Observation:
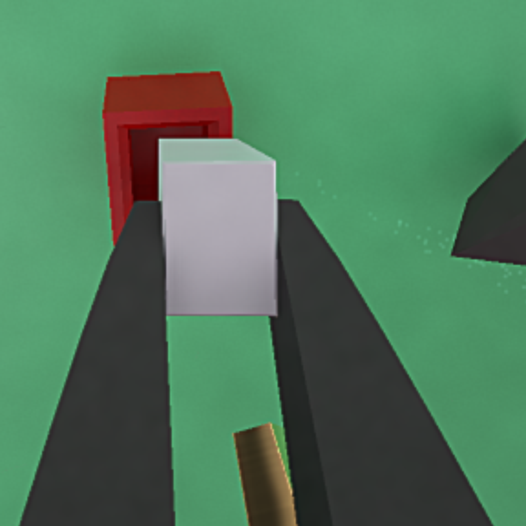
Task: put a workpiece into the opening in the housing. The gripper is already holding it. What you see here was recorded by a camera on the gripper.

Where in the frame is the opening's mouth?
(170, 179)
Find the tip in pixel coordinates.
(197, 191)
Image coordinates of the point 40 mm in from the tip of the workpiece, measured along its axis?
(218, 235)
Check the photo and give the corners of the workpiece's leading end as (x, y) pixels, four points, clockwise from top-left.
(158, 138), (235, 138), (237, 243), (159, 243)
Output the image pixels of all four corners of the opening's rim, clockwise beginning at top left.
(127, 133), (208, 129), (210, 223), (133, 226)
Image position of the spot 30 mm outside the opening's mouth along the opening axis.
(178, 268)
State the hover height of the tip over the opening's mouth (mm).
5.0 mm
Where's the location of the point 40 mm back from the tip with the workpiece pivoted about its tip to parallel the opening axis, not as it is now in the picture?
(221, 332)
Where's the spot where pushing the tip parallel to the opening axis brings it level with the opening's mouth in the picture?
(195, 179)
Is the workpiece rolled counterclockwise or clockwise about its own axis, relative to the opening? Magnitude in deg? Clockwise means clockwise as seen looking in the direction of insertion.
Clockwise, 2°
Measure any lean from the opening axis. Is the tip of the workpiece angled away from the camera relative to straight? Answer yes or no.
yes
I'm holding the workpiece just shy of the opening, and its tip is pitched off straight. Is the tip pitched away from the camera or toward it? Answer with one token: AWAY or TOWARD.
AWAY
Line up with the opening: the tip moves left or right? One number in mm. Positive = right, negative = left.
-5.3
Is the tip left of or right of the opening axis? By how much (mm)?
Right, 5.3 mm
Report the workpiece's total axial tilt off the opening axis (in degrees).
22°
